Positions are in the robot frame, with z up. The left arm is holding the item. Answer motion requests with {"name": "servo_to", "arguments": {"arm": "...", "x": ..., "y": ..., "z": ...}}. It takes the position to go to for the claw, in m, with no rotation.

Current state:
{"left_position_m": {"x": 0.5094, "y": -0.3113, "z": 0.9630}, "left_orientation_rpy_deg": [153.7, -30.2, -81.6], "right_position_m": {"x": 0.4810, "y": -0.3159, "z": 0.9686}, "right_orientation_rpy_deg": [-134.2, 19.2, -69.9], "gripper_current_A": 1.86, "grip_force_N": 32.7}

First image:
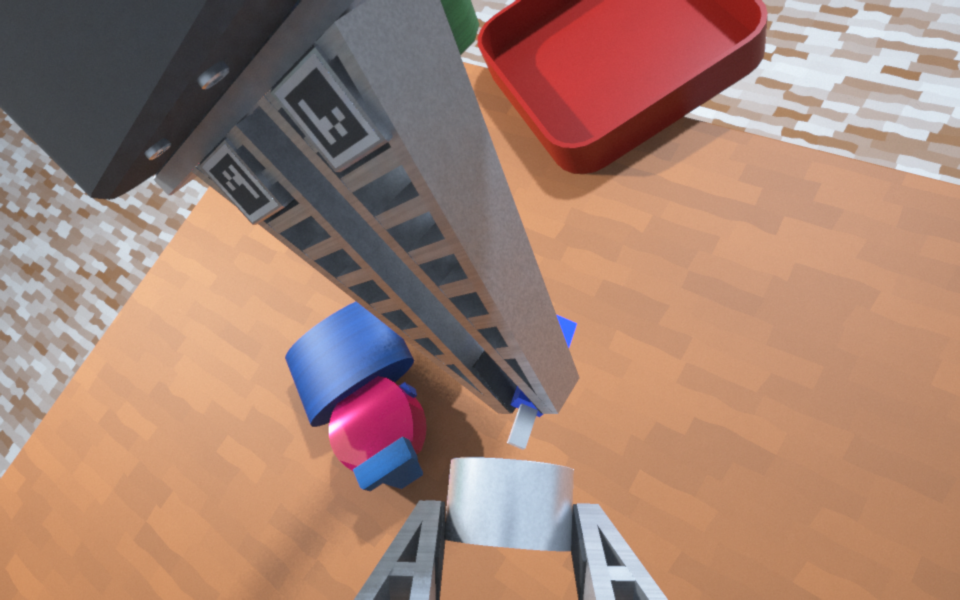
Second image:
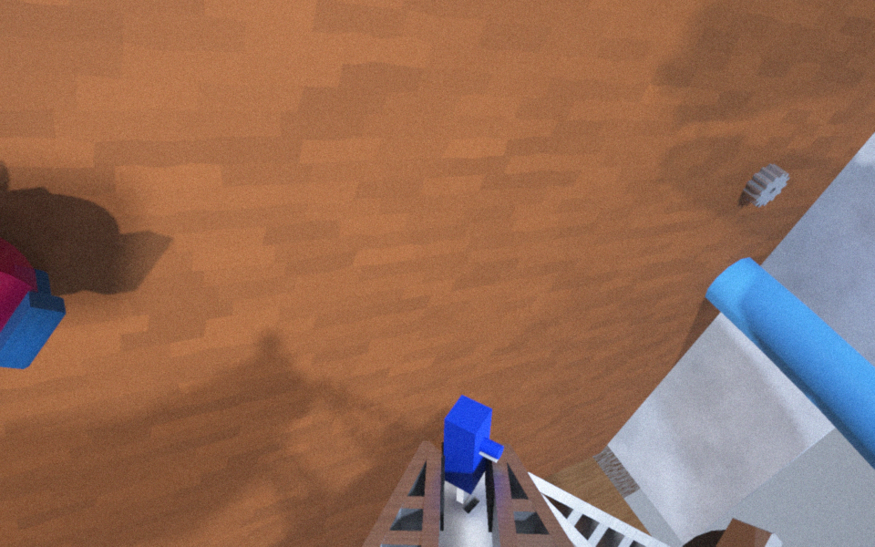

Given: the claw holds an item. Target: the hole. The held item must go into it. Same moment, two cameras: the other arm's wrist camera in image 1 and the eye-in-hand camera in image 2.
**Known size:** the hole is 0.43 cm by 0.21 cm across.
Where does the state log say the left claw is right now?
{"x": 0.5094, "y": -0.3113, "z": 0.9630}
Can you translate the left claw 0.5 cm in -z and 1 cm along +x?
{"name": "servo_to", "arguments": {"arm": "left", "x": 0.5194, "y": -0.3113, "z": 0.9580}}
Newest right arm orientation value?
[-134.2, 19.2, -69.9]
